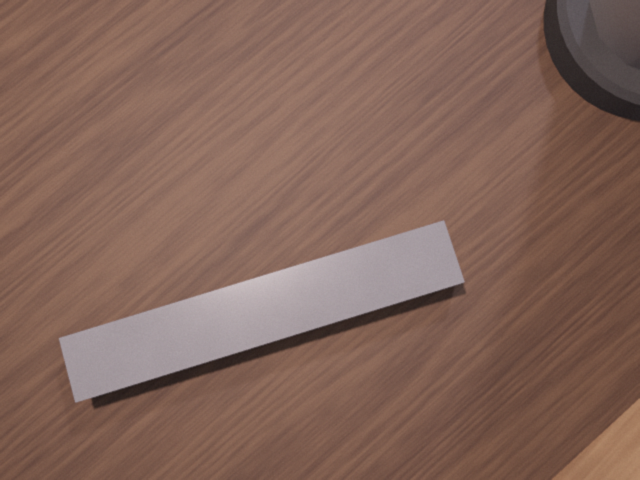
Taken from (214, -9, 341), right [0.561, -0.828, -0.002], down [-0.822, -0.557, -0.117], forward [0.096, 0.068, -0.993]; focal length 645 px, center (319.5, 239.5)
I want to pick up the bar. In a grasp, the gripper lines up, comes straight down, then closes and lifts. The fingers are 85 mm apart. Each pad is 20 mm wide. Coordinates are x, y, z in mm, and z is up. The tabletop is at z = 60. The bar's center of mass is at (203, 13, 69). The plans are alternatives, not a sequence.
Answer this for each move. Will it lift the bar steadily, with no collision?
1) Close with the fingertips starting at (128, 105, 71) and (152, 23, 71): No.
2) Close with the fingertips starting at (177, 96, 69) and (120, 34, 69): Yes.
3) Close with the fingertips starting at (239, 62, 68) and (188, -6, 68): Yes.
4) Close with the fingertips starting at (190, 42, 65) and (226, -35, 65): No.
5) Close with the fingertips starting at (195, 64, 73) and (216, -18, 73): No.
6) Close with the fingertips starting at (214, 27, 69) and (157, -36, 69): Yes.
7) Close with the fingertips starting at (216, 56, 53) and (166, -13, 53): No.
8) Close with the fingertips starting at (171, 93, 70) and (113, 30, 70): Yes.
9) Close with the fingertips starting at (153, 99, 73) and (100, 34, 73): No.
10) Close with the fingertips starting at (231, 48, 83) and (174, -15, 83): No.
